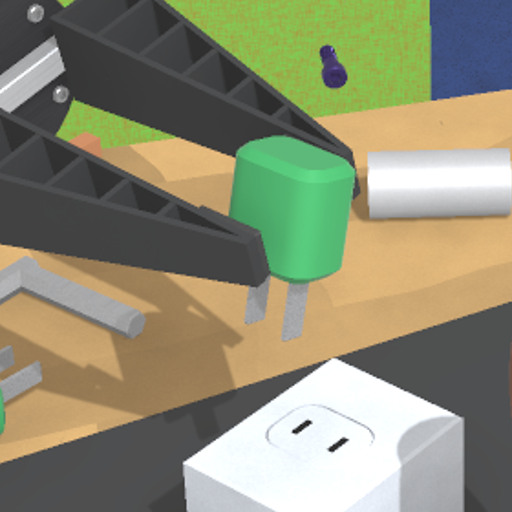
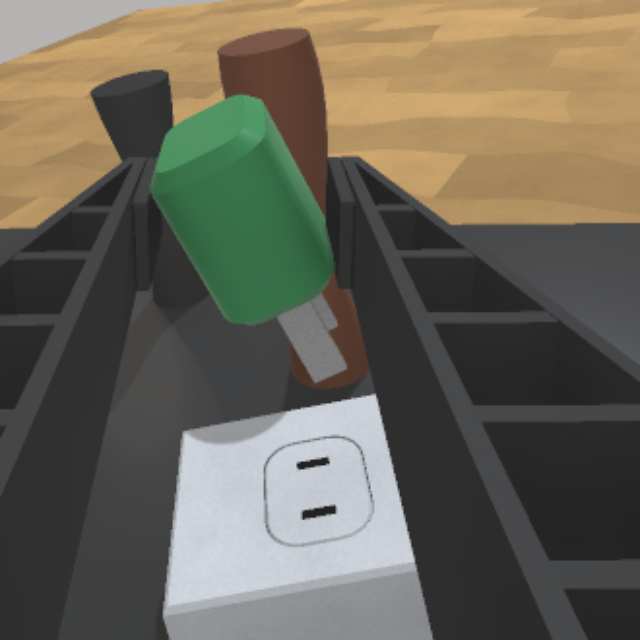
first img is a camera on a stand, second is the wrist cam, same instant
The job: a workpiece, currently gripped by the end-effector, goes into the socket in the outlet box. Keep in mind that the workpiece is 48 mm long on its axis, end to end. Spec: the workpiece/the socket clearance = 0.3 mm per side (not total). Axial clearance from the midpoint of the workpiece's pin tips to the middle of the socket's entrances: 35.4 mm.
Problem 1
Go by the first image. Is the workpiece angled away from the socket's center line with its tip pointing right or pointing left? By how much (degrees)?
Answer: Left, 10°

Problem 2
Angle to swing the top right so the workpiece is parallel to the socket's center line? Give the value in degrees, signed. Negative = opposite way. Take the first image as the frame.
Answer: -10

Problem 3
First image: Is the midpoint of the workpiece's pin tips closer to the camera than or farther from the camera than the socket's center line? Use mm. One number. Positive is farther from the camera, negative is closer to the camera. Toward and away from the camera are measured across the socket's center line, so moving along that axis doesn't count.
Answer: -1.0

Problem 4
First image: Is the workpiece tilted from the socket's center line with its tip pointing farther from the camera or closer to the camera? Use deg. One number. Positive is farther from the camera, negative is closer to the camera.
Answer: -11

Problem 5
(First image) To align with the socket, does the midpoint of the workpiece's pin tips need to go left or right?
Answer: Right
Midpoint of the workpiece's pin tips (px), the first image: [272, 330]
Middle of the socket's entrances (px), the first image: [319, 435]
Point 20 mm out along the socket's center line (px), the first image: [317, 374]
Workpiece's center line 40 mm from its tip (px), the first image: [293, 184]
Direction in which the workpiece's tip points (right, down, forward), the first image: [-0.16, 0.95, 0.27]
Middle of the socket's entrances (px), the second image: [315, 486]
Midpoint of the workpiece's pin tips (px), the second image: [327, 352]
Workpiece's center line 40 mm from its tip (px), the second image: [225, 171]
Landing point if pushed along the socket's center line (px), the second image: [361, 508]
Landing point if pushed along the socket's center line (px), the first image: [278, 440]
